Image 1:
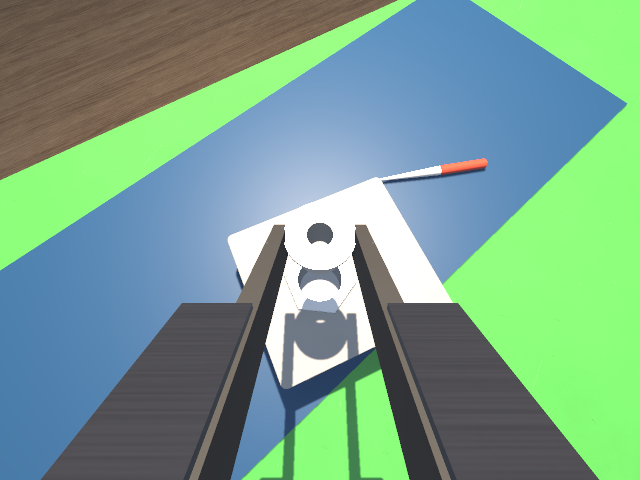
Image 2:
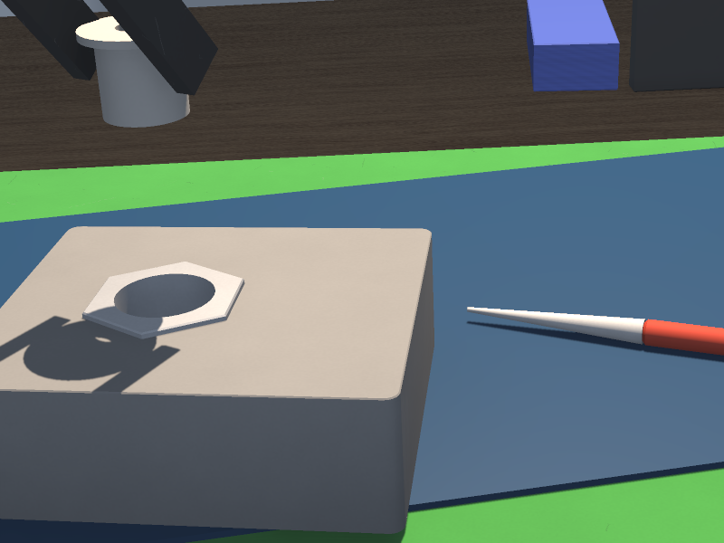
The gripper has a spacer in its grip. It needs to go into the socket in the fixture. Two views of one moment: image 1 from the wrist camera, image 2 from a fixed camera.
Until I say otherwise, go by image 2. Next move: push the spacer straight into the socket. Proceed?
Yes. It's lined up and straight, so guide it straight in.
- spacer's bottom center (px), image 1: x=319, y=251
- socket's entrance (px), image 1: x=319, y=279
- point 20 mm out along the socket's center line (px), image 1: x=319, y=271
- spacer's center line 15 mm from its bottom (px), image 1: x=319, y=240
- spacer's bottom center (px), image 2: x=146, y=113
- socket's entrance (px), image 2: x=164, y=294
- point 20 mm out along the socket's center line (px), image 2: x=156, y=225
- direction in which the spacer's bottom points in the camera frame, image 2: [0.04, 0.91, 0.42]
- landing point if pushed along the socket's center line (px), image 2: x=168, y=292
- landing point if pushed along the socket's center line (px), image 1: x=319, y=276
